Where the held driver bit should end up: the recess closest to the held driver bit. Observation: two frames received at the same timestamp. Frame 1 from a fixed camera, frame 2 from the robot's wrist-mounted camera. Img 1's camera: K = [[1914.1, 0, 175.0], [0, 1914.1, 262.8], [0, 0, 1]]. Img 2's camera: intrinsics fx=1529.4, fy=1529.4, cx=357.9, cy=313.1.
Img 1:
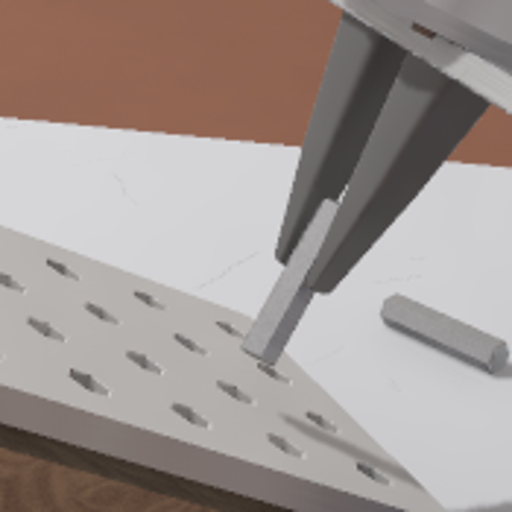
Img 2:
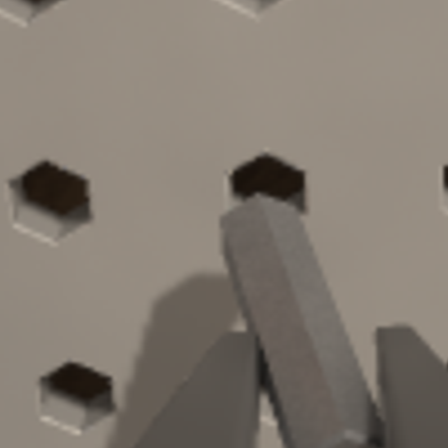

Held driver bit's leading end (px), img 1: (256, 358)
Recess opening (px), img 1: (236, 393)
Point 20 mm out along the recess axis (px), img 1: (282, 311)
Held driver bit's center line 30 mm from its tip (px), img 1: (325, 233)
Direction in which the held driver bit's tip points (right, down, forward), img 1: [-0.49, 0.87, -0.07]
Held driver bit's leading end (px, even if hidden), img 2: (258, 227)
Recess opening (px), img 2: (266, 195)
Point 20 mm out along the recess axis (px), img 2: (262, 282)
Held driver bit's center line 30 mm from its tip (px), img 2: (327, 421)
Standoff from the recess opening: 8.8 mm
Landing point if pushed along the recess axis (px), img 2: (260, 191)
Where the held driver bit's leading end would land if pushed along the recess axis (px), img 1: (236, 394)
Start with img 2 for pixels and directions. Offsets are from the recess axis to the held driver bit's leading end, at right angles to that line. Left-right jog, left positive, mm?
-0.7 mm
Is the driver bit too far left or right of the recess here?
left
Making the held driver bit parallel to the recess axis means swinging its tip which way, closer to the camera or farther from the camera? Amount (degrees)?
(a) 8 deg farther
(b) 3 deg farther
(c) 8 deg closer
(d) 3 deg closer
a
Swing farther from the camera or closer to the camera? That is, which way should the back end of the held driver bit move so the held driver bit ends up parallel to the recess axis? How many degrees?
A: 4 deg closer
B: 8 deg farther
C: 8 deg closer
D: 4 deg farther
C
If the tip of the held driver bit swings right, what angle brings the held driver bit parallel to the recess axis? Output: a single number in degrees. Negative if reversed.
13
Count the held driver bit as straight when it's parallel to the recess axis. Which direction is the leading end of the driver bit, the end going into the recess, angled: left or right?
left
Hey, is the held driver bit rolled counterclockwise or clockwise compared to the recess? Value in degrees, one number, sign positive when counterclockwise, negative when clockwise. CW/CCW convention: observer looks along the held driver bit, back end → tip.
0
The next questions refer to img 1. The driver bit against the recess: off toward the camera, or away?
toward the camera
